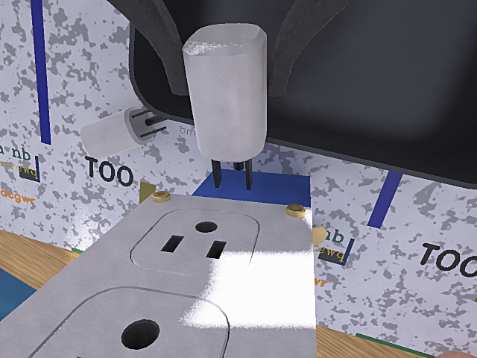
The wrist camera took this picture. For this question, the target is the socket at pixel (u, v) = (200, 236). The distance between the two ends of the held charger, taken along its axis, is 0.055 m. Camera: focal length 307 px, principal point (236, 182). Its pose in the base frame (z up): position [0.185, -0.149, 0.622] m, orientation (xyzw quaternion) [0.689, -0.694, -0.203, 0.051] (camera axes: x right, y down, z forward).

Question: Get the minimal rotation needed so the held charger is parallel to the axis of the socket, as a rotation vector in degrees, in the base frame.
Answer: [1, 19, 0]
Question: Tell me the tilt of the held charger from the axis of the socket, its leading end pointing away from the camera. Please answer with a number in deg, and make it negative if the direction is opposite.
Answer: 18
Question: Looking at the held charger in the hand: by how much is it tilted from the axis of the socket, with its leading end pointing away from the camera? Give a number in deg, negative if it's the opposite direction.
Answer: 18
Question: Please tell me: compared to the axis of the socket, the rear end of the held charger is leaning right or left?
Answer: Left
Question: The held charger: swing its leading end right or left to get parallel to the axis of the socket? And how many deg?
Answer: 5 degrees left
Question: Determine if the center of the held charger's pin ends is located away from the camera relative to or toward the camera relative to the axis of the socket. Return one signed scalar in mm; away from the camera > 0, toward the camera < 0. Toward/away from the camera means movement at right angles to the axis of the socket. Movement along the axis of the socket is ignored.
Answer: 41.3
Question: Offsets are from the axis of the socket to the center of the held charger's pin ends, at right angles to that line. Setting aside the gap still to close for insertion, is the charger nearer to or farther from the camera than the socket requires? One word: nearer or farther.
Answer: farther
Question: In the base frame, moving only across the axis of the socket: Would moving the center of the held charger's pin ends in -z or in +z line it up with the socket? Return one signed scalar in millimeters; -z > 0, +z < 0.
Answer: -43.2
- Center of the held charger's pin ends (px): (236, 176)
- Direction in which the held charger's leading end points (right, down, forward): [0.06, 0.77, 0.64]
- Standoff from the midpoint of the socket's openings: 3.3 mm
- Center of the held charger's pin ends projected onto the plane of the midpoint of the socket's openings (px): (236, 184)
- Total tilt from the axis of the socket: 19 degrees
